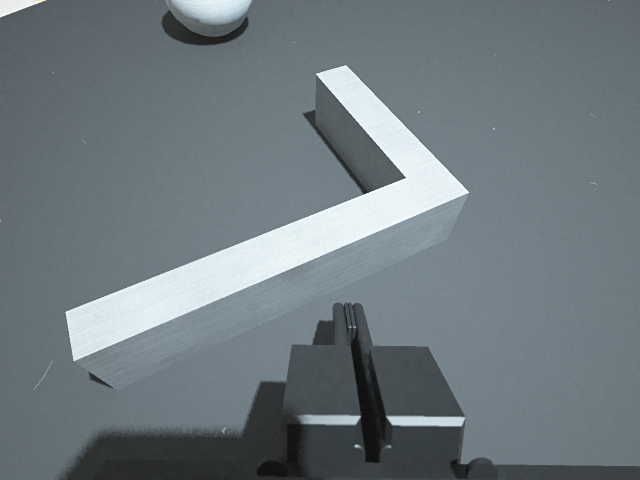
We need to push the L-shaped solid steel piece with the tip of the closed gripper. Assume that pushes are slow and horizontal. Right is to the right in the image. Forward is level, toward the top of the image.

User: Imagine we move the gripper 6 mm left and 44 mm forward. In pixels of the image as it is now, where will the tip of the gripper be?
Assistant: (326, 229)

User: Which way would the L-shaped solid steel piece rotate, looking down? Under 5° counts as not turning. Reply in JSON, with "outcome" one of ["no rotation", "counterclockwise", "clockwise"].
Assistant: {"outcome": "no rotation"}
